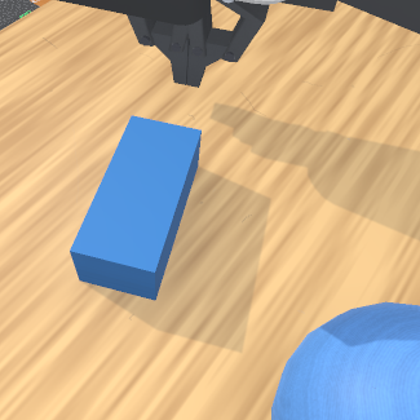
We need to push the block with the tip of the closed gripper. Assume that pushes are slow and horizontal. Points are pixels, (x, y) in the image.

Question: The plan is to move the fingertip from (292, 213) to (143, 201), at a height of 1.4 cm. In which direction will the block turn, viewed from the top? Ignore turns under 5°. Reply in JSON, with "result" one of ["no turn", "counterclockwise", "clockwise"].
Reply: {"result": "no turn"}
